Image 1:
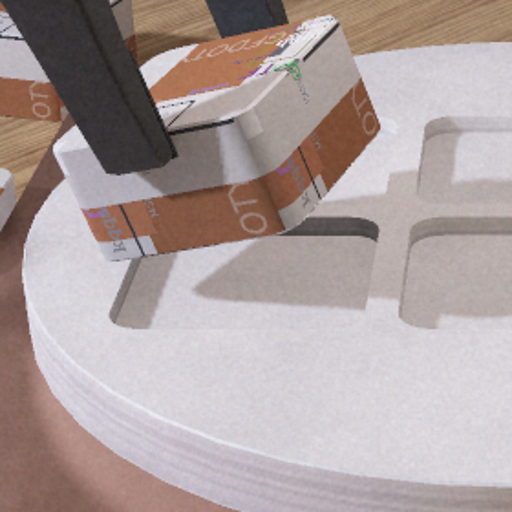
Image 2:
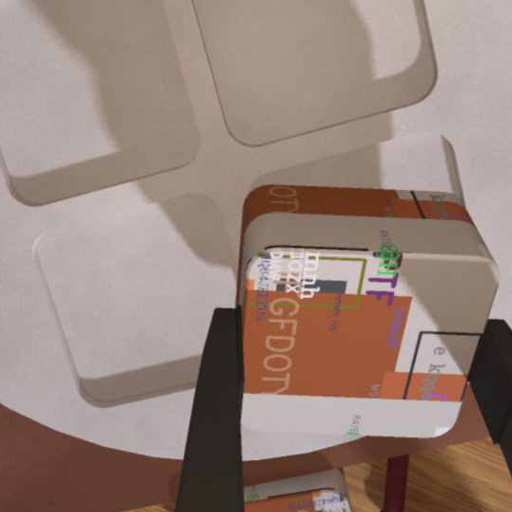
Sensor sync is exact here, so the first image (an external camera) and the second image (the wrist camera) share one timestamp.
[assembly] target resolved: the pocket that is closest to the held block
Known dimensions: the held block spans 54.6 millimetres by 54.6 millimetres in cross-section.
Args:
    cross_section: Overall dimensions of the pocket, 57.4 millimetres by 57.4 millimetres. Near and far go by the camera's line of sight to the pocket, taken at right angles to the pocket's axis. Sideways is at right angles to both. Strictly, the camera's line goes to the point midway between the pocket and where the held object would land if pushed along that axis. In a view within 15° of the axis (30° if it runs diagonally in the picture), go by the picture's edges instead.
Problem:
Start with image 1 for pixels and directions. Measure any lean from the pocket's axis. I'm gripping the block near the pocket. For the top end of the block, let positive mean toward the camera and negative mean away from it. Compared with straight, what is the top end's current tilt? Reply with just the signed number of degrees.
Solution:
-4.5

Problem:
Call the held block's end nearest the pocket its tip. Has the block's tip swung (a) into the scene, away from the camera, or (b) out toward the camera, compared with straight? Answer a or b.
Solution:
b

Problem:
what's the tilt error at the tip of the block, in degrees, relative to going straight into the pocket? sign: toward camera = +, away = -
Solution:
+4.5°

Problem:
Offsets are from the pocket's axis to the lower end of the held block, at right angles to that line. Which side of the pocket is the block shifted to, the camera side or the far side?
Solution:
The far side, 8.7 mm.

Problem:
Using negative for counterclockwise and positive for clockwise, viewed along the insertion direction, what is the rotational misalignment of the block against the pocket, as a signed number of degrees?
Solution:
+19.0°

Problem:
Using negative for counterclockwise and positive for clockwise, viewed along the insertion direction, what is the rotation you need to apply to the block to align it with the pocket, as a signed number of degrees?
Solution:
-19.0°

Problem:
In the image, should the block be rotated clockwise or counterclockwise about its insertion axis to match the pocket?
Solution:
counterclockwise

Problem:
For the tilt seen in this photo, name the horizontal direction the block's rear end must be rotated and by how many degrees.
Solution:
Right, 18.0°

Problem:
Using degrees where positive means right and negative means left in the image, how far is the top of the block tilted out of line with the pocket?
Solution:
-18.0°

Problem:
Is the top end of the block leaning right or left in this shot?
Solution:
Left.
